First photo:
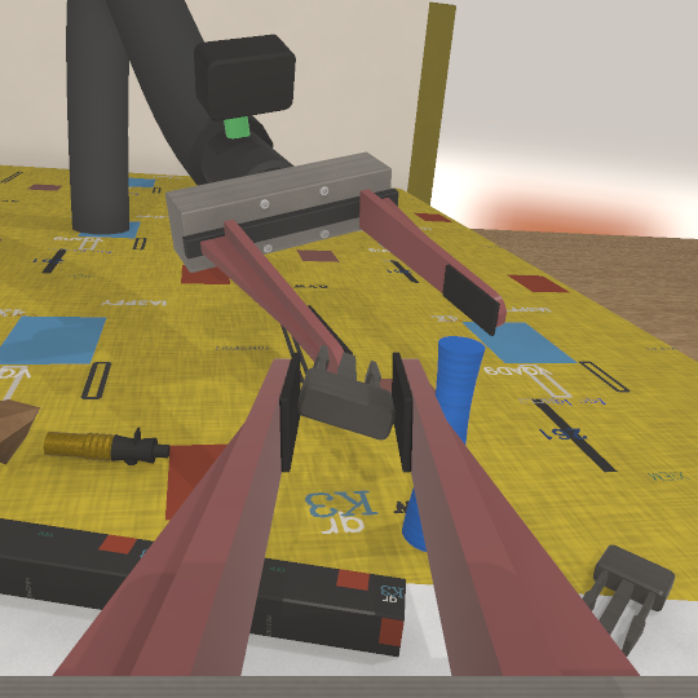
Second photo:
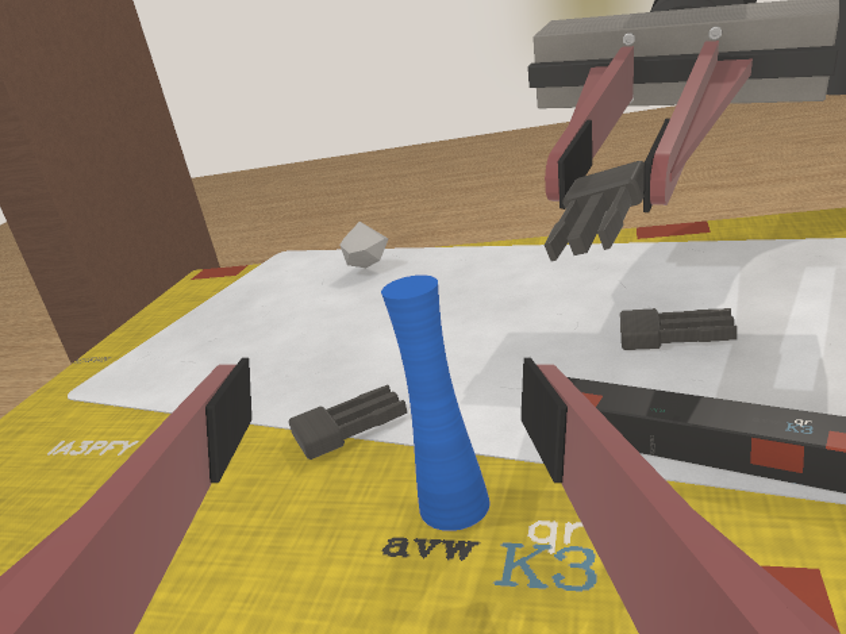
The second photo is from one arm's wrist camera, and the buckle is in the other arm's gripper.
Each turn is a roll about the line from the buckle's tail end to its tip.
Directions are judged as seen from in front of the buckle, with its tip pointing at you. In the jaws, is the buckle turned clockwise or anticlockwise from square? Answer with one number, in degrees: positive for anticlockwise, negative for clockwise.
18
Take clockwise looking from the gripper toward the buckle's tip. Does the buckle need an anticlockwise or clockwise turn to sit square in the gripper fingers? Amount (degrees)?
18° anticlockwise
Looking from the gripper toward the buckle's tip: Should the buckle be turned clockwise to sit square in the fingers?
no
